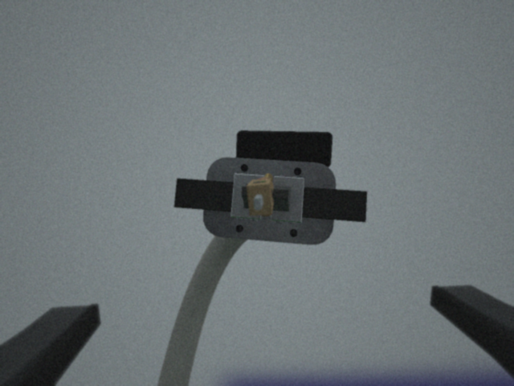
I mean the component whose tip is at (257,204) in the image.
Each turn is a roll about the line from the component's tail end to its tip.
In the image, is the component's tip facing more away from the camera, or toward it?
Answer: Toward
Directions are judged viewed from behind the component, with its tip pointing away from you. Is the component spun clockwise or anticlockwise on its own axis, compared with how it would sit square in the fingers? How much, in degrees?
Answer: 9 deg clockwise
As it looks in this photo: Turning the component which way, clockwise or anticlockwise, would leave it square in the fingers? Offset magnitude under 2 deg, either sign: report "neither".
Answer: Clockwise
